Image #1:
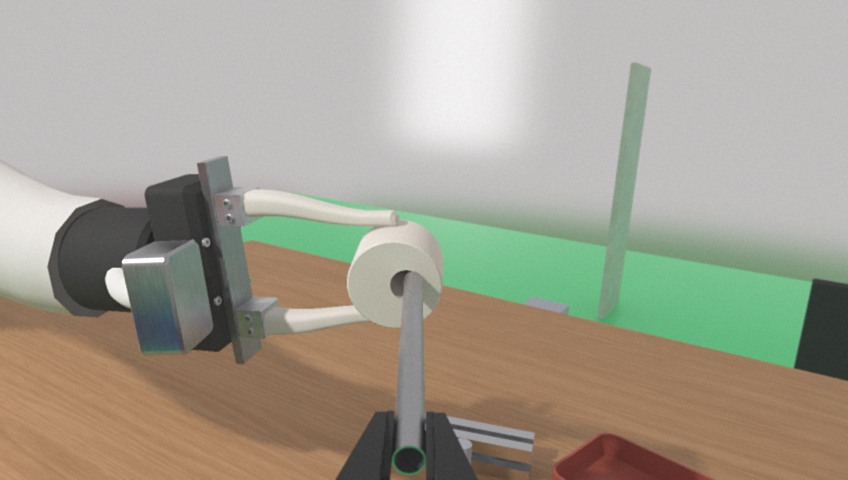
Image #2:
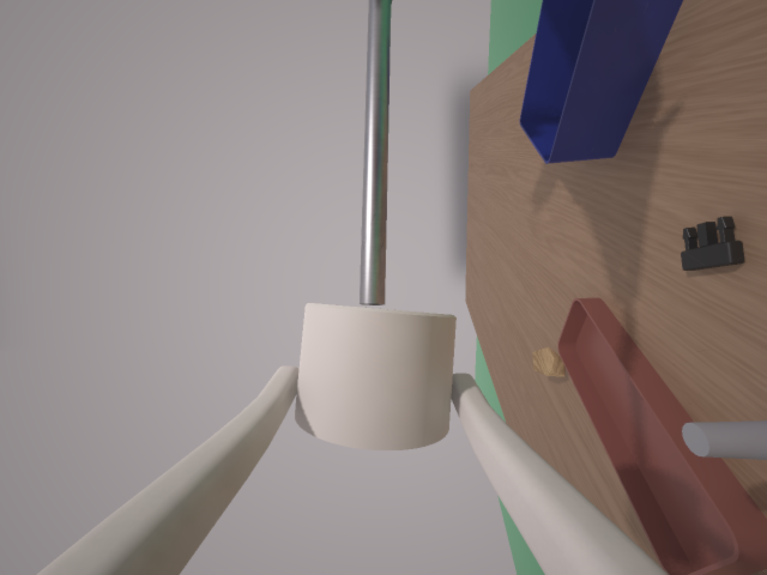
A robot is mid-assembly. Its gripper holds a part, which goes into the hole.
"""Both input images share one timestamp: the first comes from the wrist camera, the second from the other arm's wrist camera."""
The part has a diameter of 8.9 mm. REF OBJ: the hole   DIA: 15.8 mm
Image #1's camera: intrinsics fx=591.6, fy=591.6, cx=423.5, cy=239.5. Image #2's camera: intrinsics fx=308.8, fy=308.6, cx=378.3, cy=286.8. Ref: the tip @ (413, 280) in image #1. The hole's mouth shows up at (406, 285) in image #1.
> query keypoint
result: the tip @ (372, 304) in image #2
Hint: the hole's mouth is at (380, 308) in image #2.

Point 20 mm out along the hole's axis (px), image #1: (403, 303)
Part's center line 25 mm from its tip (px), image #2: (373, 233)
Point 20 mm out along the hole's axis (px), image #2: (385, 249)
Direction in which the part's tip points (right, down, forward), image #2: [-0.02, 0.99, -0.12]
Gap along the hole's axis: 1.2 mm
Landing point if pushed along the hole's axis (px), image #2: (371, 308)
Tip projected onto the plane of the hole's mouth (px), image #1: (413, 279)
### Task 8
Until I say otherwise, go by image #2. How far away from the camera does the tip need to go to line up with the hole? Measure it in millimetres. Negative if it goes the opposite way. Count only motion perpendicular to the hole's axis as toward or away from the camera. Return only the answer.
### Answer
-3.5
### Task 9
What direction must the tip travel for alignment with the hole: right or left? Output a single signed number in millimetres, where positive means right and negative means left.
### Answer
2.9
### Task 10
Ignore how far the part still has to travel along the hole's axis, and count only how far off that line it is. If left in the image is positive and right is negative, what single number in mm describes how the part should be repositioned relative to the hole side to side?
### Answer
-2.9 mm
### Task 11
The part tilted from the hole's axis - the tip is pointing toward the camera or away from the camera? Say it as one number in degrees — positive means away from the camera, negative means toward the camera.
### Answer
-3
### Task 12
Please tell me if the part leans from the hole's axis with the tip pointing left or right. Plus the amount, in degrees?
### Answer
3° right
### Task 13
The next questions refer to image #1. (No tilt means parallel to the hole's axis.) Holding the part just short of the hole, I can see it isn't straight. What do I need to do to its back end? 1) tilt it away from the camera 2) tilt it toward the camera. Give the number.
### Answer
1
